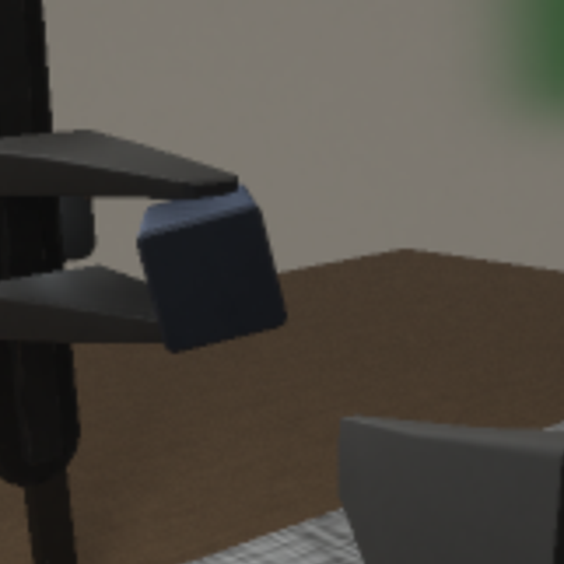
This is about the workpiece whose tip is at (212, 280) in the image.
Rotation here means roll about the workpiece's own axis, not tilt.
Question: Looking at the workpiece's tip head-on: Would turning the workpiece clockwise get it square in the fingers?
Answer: Yes
